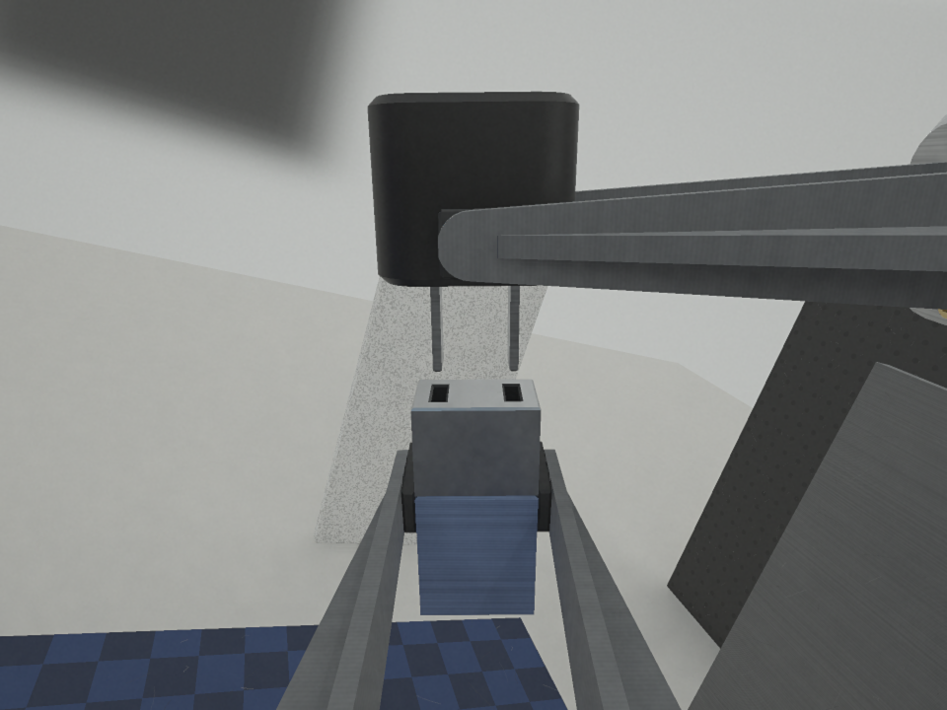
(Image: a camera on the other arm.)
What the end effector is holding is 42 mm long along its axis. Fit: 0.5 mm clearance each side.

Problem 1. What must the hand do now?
It's lined up and straight, so push it straight in.
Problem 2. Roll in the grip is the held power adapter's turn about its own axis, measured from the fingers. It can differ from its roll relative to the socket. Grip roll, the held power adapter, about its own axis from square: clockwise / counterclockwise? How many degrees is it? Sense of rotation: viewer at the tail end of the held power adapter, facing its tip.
0°
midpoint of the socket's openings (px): [475, 392]
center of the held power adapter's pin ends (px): [475, 366]
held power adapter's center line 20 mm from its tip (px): [474, 248]
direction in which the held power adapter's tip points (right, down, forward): [0.01, 0.95, 0.32]
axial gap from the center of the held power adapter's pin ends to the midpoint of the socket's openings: 5 mm
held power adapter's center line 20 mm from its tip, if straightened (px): [474, 248]
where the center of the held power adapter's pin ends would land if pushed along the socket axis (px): [475, 392]
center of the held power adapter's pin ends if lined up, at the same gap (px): [475, 366]
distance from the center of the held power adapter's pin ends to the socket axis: 0 mm
